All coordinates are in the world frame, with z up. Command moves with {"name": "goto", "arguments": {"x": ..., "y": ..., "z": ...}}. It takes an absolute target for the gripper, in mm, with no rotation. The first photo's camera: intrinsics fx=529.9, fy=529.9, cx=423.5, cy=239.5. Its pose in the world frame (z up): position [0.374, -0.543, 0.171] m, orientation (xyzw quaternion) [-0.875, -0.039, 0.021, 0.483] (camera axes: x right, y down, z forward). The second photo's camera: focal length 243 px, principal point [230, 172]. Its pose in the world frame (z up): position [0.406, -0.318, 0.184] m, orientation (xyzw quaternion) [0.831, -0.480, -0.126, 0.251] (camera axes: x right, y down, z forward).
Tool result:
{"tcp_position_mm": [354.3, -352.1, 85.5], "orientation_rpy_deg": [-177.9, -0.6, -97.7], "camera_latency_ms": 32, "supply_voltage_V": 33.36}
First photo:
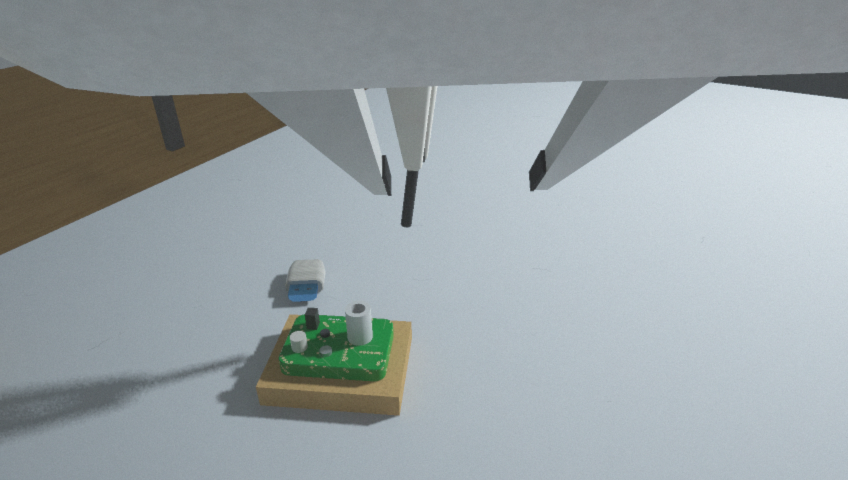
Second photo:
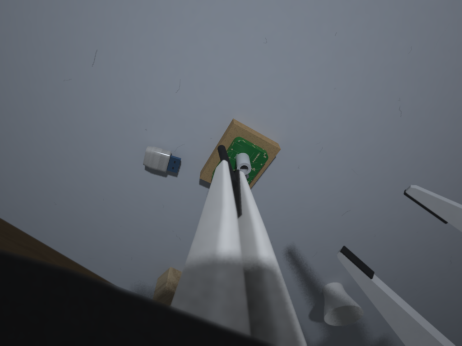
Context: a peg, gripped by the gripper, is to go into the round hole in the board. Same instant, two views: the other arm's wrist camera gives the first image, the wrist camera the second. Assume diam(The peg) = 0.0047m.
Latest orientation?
[-177.9, -0.6, -97.7]
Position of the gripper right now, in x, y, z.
[354.3, -352.1, 85.5]
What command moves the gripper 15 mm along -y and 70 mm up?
{"name": "goto", "arguments": {"x": 354.3, "y": -367.1, "z": 155.5}}
